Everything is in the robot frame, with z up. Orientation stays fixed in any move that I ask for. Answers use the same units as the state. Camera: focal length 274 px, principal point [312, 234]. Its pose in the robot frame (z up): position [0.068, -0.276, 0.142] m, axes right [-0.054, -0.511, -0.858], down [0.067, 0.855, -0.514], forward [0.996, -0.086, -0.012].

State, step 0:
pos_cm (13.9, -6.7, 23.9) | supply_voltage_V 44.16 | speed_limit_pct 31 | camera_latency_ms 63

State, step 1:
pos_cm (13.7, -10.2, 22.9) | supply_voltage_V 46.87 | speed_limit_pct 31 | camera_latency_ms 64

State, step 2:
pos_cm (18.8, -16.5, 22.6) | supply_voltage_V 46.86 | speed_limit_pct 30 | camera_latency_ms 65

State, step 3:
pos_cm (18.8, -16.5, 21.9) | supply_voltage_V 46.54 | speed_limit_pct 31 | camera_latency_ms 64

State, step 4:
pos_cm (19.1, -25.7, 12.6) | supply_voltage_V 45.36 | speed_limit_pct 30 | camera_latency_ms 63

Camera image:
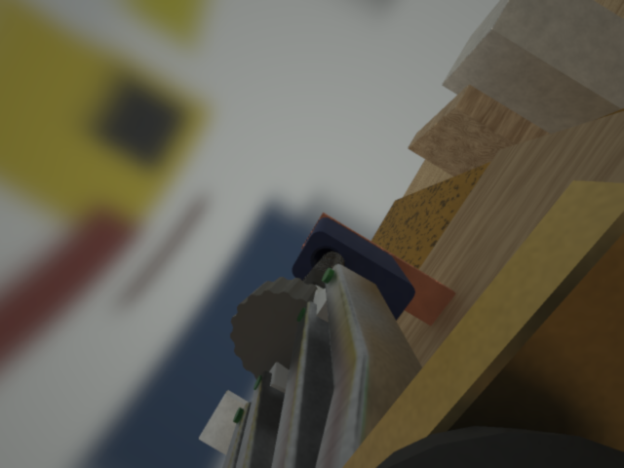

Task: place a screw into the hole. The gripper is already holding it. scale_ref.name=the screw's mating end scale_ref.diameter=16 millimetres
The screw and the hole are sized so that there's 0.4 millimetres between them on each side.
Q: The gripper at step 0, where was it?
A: (13.9, -6.7, 23.9)
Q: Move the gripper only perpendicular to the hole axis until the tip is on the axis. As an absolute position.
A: (19.1, -25.5, 13.1)
